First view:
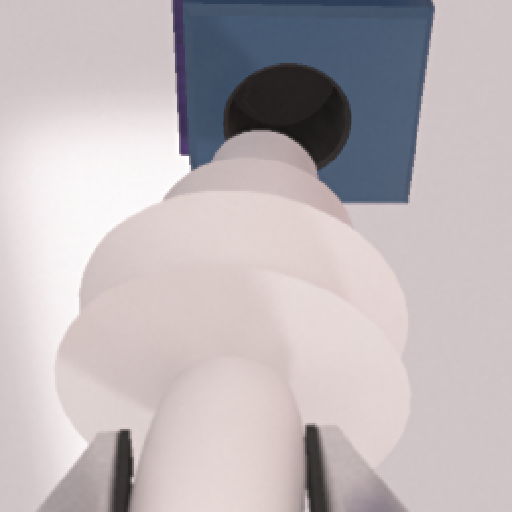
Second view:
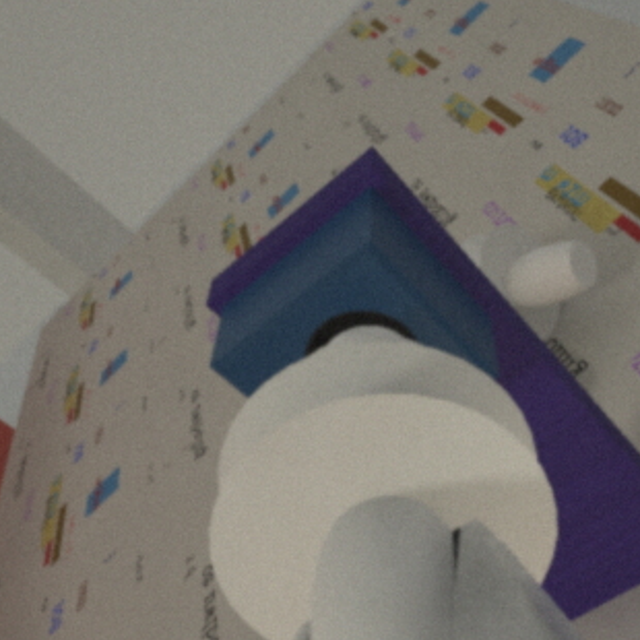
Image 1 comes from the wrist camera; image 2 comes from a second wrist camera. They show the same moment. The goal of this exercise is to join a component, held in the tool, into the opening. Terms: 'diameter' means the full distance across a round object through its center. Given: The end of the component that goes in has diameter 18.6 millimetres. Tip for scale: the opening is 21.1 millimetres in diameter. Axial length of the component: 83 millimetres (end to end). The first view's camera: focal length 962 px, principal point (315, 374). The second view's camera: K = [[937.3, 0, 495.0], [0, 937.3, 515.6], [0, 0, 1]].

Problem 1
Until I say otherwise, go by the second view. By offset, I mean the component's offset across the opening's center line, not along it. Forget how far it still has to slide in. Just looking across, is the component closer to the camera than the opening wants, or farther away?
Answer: closer
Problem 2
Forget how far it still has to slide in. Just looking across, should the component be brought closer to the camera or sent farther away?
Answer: farther away
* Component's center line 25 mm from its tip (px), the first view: (251, 269)
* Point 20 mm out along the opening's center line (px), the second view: (362, 424)
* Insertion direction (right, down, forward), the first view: [-0.09, -0.69, 0.72]
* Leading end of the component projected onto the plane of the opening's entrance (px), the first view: (260, 141)
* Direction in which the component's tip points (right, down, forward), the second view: [-0.16, -0.59, 0.80]
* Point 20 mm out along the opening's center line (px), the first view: (295, 184)
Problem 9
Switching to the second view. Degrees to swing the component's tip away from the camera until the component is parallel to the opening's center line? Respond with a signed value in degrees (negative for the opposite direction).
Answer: -7
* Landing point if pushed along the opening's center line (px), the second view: (370, 336)
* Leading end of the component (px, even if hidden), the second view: (369, 370)
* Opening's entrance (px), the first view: (287, 123)
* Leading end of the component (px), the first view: (264, 175)
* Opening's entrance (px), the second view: (364, 361)
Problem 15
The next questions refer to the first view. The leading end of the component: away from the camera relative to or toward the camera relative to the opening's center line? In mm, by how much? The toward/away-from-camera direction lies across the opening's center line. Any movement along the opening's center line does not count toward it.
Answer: 2.9 mm away
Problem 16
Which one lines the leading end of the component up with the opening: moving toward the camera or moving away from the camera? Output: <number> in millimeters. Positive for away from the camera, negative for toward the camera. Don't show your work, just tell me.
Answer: -2.9
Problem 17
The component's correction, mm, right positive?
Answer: 5.1 mm
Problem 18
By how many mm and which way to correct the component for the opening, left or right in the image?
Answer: 5.1 mm right
